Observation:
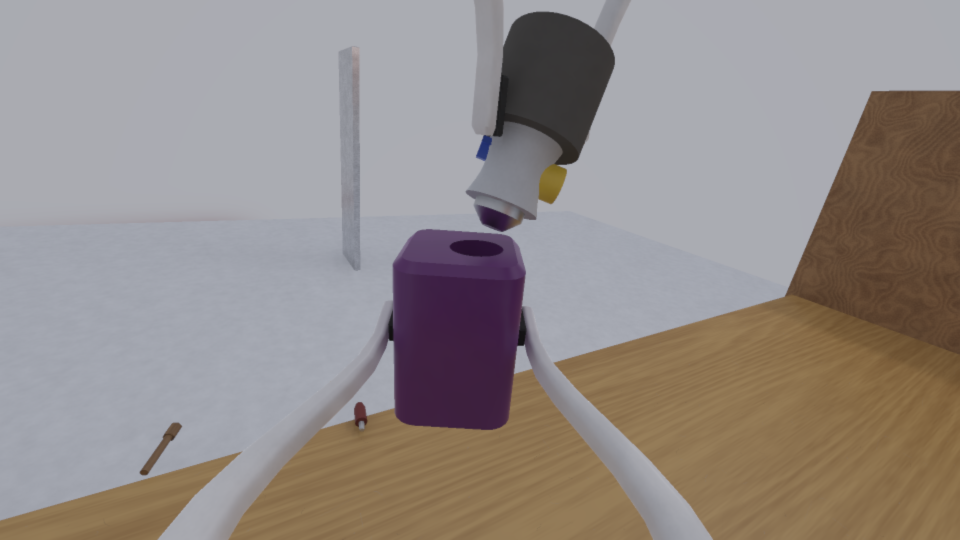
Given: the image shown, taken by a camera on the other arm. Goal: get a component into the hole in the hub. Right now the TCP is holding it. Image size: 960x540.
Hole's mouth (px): [476, 247]
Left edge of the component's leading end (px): [481, 223]
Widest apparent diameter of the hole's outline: 54 px
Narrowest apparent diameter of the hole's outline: 16 px
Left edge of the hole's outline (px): [449, 245]
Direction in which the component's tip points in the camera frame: [-0.36, 0.93, 0.02]
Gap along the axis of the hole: 5.6 mm
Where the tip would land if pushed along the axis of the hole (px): [490, 246]
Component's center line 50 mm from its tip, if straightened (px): [508, 27]
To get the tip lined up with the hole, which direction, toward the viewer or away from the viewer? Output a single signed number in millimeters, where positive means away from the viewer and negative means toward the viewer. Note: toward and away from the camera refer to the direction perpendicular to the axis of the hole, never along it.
-2.3
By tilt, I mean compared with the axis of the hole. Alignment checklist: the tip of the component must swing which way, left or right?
right
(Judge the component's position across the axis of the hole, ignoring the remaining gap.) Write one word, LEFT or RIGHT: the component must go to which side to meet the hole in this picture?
LEFT
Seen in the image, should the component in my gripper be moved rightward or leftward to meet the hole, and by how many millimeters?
Leftward, 4.1 mm
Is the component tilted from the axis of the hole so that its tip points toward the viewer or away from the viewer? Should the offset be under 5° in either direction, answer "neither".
Toward
